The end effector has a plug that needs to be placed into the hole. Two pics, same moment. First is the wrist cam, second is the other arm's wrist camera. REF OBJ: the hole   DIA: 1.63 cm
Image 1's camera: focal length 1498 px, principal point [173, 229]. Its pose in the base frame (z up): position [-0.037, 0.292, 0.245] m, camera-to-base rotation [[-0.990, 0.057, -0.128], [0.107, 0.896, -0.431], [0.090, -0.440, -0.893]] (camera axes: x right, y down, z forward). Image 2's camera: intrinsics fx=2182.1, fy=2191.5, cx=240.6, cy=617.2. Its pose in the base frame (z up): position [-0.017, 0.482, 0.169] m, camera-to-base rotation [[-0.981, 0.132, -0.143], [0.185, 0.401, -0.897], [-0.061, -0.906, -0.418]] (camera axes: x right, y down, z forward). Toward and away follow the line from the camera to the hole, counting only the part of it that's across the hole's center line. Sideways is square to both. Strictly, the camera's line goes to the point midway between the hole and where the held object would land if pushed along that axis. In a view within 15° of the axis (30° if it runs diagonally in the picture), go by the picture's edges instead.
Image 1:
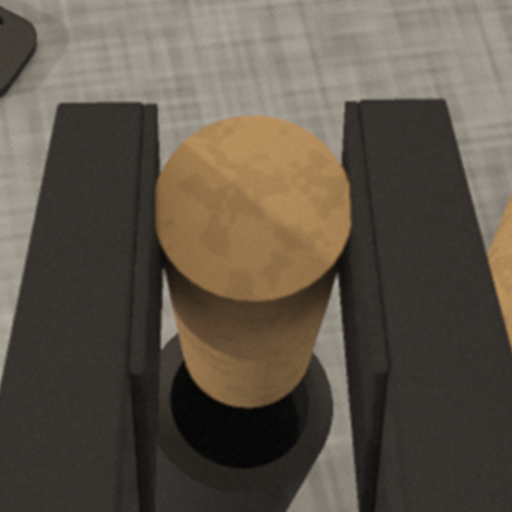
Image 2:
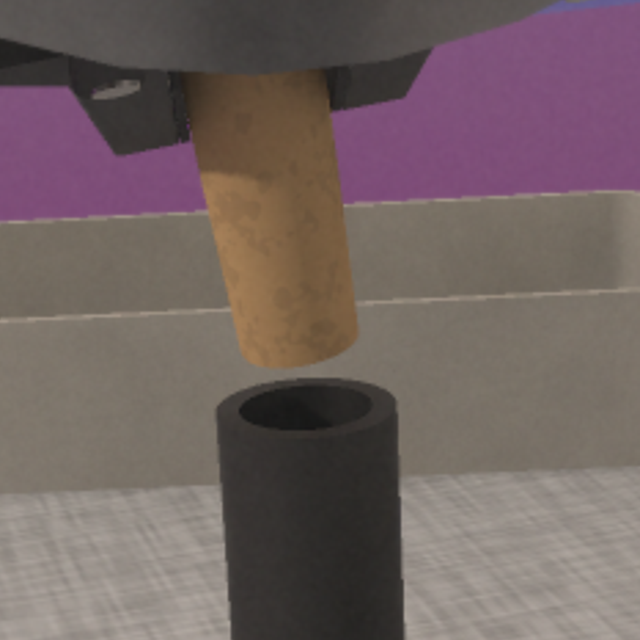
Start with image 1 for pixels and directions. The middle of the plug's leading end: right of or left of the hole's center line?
Left

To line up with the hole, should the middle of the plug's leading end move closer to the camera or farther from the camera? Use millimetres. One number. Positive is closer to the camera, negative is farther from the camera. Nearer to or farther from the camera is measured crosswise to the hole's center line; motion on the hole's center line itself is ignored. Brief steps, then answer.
Image 1: tip at [247, 344], hole at [239, 401]
Image 2: tip at [299, 340], hole at [306, 407]
Let g be the gap along the axis, d the offset away from image 1's camera, and s the offset to the right in image 1
s ≈ -1.5 mm
In image 1 it looks 6.3 mm out along the axis: 0.36 g + 0.93 d + 0.01 s = 6.3
In image 2 it looks 8.0 mm out along the axis: 0.94 g + 0.32 d - 0.09 s = 8.0
Solving: g = 7.0 mm, d = 4.1 mm
Answer: +4.1

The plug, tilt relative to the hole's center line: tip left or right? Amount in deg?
Right, 5 degrees

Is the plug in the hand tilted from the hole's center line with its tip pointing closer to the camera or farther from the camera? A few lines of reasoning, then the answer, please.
If it were straight, the plug would be seen about 23° from end-on
It's seen about 15° from end-on
Its rear end leans 23 - 15 = 8° closer to the camera, so its tip points farther from the camera
Answer: Farther
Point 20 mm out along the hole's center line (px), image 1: [264, 336]
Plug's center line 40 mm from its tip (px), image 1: [252, 223]
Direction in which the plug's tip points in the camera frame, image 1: [0.04, 0.34, 0.94]
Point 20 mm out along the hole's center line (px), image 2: [297, 245]
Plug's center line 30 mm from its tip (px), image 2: [257, 103]
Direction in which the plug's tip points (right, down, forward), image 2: [0.18, 0.84, 0.52]
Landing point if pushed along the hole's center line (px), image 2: [302, 395]
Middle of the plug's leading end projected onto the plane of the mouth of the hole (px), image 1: [239, 366]

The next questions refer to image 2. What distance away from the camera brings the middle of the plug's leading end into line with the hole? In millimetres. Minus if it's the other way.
-4.3

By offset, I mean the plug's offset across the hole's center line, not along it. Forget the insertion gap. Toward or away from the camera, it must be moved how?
Toward the camera

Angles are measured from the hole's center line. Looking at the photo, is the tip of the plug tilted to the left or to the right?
To the right.
